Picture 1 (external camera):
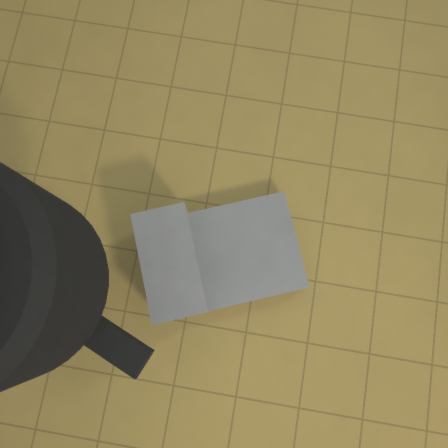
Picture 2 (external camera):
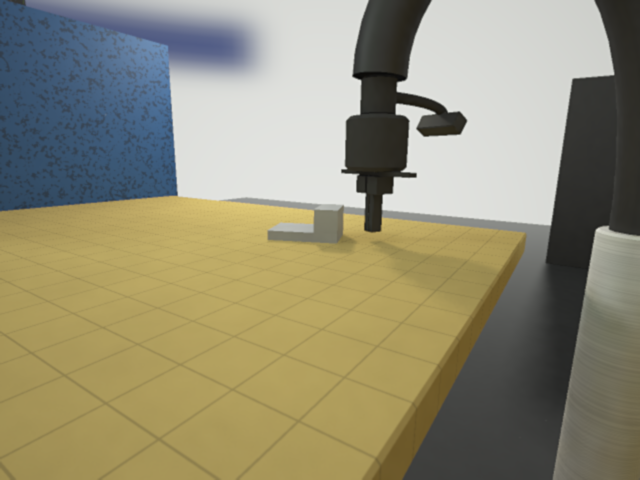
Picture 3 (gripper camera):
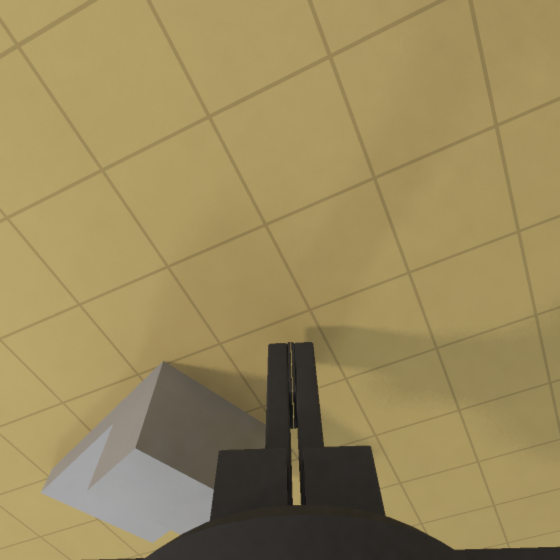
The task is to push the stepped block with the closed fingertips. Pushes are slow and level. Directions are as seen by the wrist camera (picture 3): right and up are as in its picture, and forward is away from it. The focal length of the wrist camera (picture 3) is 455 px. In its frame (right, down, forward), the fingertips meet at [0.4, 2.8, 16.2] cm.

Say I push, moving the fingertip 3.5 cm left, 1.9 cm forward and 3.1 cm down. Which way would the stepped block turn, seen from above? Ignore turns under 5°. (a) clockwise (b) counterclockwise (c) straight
c
